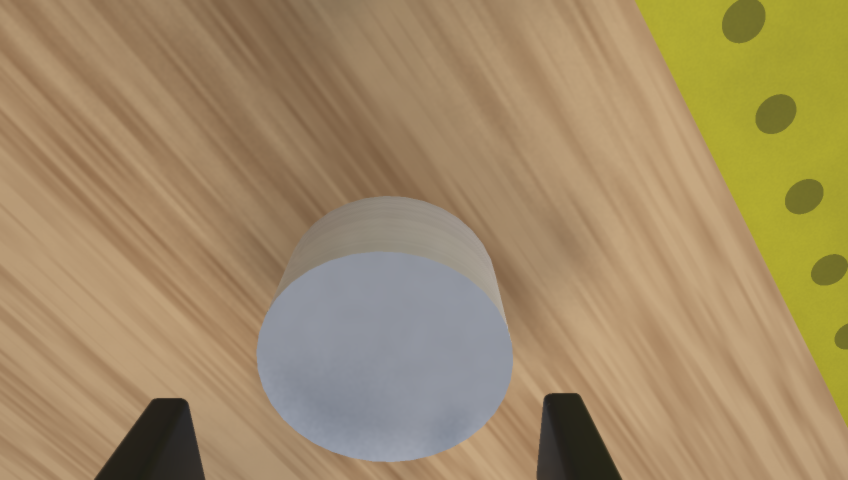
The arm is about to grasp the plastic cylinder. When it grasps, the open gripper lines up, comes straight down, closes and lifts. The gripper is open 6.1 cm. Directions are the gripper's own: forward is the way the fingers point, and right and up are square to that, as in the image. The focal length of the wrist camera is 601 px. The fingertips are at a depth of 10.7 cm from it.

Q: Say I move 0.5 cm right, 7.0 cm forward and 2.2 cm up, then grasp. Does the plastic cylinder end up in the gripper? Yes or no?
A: No
